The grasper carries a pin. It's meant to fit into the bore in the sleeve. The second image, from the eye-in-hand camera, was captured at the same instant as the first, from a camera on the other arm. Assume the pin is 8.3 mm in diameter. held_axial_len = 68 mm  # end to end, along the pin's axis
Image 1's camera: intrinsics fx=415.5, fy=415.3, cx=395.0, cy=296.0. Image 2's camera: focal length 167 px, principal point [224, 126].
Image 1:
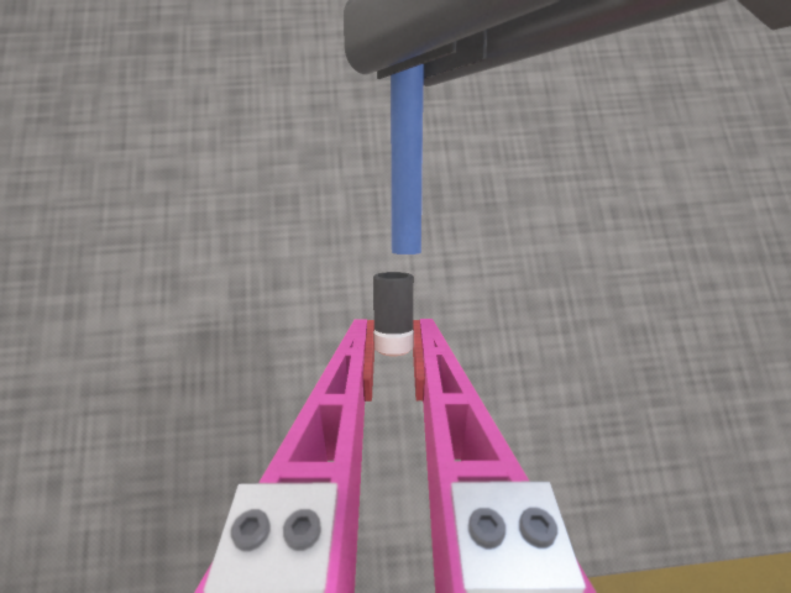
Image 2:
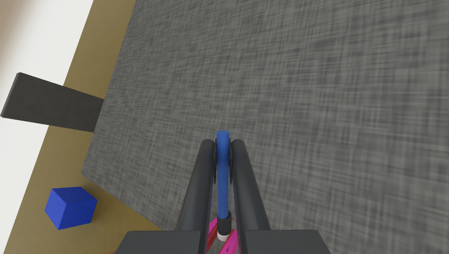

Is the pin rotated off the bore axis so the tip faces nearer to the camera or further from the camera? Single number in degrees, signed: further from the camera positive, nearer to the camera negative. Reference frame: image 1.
0
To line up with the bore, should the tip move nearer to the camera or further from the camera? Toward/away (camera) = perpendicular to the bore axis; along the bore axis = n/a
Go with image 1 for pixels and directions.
further
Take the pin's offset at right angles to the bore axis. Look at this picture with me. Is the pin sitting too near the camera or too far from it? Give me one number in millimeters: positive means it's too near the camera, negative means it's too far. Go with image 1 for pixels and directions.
+7 mm
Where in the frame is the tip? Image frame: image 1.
[406, 252]
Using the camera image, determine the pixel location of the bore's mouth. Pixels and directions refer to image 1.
[393, 275]
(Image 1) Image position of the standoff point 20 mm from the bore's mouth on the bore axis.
[393, 207]
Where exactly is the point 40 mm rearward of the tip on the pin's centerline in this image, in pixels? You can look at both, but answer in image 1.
[406, 97]
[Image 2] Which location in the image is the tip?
[222, 214]
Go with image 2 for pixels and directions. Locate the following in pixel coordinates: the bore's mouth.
[224, 214]
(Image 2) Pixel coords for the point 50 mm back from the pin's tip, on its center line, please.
[222, 156]
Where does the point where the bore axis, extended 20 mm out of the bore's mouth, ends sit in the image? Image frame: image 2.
[224, 194]
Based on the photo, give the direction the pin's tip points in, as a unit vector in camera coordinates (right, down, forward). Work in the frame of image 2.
[0.00, 0.95, 0.32]
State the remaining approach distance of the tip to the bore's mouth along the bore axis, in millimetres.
8 mm
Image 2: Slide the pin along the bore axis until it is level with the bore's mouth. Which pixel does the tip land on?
[222, 222]
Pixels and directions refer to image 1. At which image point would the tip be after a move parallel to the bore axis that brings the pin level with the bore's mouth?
[406, 280]
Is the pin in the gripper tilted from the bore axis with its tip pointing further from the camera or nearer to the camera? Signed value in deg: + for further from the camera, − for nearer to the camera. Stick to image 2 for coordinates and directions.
0
